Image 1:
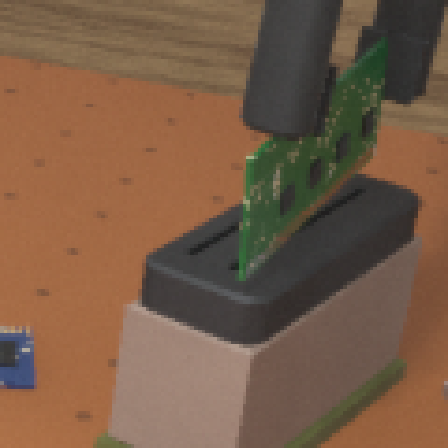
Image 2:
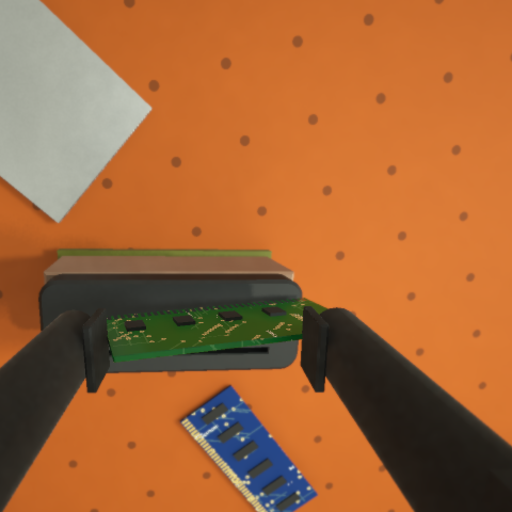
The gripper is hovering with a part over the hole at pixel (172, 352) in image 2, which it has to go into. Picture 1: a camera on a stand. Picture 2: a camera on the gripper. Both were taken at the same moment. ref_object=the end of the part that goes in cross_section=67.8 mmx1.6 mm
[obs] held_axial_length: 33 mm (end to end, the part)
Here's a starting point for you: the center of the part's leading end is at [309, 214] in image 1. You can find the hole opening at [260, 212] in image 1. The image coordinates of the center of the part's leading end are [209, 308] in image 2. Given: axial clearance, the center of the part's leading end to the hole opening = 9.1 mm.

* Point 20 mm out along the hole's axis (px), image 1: [272, 139]
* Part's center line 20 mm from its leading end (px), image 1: [316, 142]
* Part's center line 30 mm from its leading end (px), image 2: [246, 339]
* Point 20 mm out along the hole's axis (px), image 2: [176, 376]
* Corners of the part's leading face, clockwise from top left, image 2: [106, 316], [300, 297], [300, 302], [106, 321]
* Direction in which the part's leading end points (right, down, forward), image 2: [-0.27, -0.25, 0.93]
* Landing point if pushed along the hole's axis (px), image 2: [205, 301]
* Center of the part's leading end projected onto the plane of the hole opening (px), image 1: [303, 248]
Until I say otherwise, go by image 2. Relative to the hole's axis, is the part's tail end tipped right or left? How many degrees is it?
Right, 9.4°
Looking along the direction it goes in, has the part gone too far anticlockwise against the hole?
Yes
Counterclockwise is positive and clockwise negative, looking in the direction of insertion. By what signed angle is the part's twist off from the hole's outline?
+2.1°
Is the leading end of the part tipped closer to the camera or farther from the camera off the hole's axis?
Closer
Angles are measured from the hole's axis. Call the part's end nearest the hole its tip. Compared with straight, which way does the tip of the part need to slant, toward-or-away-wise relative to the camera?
Away from the camera
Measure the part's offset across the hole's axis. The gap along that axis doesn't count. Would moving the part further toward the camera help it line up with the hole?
No
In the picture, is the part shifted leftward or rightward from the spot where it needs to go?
It's shifted rightward.
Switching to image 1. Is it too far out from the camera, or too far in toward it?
Too far in toward the camera, 18 mm.
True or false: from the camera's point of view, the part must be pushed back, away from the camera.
True
